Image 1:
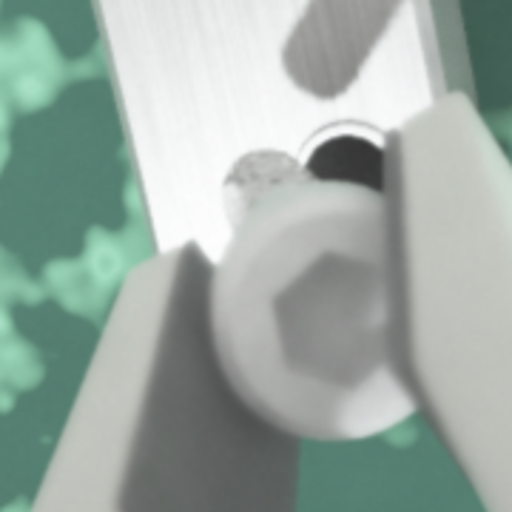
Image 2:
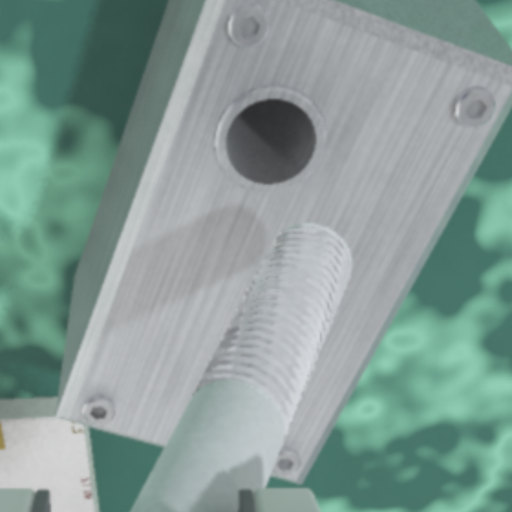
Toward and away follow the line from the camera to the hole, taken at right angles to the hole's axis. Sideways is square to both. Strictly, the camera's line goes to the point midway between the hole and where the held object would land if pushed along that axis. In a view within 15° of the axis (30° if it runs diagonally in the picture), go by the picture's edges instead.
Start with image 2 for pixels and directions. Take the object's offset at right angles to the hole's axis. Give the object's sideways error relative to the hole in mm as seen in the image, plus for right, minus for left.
+2 mm
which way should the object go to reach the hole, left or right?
left
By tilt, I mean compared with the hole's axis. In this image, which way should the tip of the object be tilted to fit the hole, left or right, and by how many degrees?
Left, 18 degrees
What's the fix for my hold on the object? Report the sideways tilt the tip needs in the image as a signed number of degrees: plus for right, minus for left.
-18°
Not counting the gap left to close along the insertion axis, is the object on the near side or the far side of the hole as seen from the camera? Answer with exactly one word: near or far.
far
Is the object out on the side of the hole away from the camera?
Yes
